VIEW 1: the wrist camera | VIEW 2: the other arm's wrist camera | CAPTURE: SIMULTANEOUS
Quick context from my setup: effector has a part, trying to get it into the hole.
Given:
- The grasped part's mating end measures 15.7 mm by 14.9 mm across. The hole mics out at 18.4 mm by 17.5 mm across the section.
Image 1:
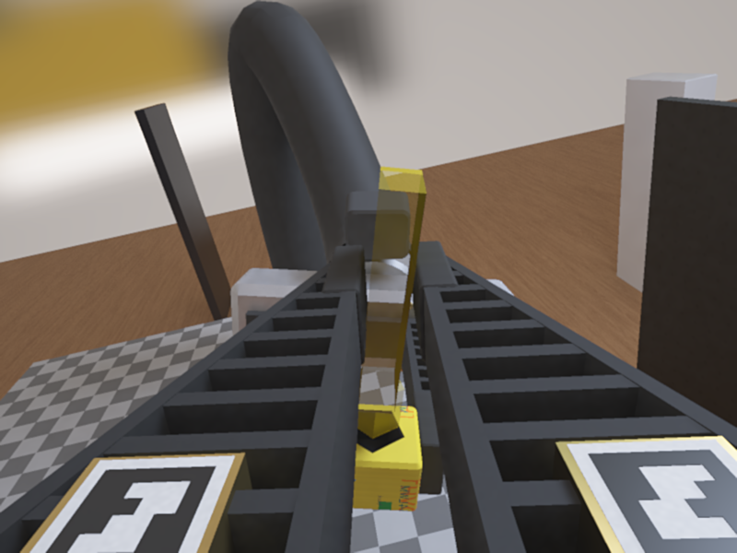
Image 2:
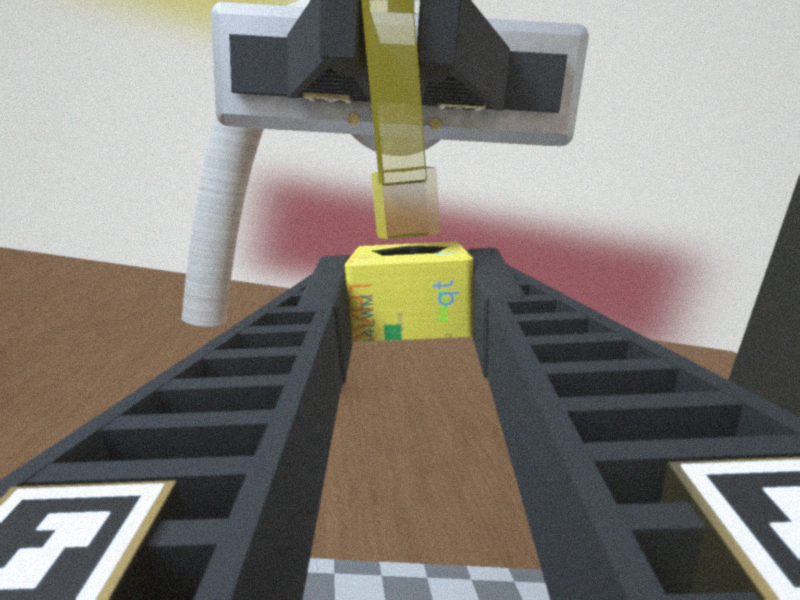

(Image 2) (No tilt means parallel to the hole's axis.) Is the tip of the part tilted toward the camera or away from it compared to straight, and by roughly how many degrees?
Toward the camera, 2°
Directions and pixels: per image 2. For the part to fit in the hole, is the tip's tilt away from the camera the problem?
No
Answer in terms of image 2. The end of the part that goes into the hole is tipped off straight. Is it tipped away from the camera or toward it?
toward
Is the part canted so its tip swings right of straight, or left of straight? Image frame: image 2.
Right
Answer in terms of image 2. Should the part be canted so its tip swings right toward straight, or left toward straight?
Left
